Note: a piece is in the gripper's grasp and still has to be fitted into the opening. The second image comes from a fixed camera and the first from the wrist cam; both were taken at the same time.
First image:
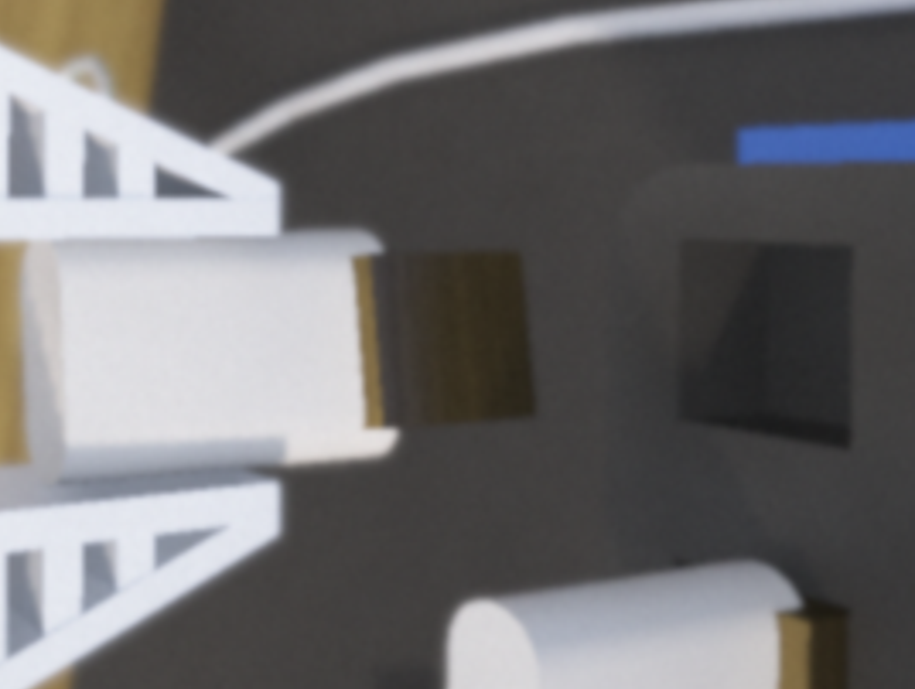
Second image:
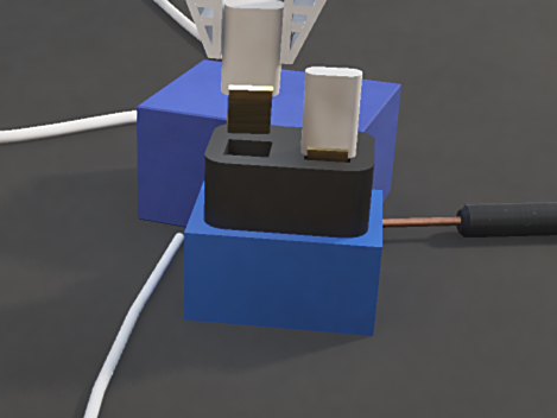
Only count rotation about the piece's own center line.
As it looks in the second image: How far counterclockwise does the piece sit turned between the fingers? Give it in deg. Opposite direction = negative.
8
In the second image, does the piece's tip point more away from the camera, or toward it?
away
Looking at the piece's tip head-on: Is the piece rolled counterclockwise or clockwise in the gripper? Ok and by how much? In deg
8° clockwise
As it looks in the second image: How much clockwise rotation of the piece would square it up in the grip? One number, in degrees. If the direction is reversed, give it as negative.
8
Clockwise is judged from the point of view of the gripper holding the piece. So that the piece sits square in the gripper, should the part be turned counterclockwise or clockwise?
clockwise
